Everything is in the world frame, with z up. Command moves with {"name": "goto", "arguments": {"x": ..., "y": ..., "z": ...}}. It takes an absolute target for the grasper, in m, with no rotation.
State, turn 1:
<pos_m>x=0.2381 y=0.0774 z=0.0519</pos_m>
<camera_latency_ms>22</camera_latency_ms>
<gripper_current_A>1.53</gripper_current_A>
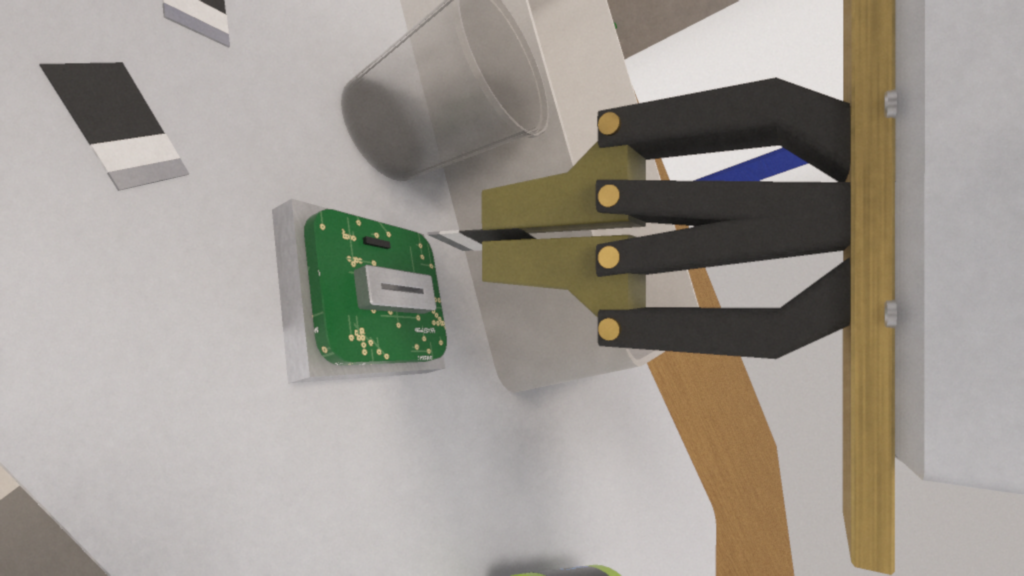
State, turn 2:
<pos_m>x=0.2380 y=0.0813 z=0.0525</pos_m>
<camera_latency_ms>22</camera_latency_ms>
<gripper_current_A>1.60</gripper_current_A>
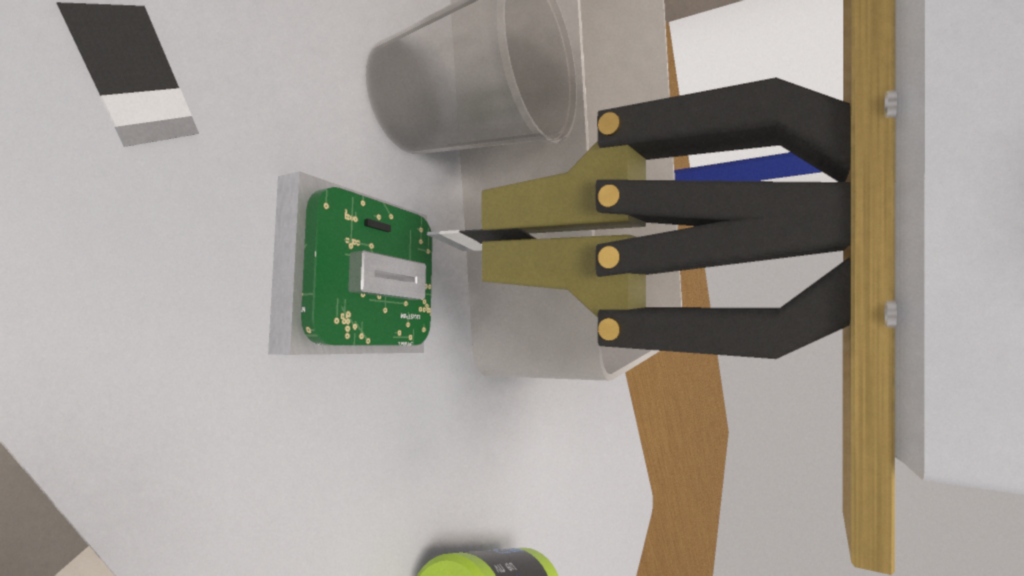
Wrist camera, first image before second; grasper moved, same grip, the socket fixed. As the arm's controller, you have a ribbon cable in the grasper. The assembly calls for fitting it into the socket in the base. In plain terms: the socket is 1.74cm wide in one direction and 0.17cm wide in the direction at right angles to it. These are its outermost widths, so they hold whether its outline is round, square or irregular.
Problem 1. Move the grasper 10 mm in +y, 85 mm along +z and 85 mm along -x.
{"name": "goto", "arguments": {"x": 0.1530, "y": 0.0913, "z": 0.1375}}

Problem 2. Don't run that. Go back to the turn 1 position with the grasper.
{"name": "goto", "arguments": {"x": 0.2381, "y": 0.0774, "z": 0.0519}}

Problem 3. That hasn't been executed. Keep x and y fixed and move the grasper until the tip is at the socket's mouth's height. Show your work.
Now at x=0.2380 y=0.0813 z=0.0525
Move by x=0.0000 y=0.0000 z=-0.0170
x: 0.2380 + 0.0000 = 0.2380
y: 0.0813 + 0.0000 = 0.0813
z: 0.0525 - 0.0170 = 0.0355
Answer: {"name": "goto", "arguments": {"x": 0.2380, "y": 0.0813, "z": 0.0355}}
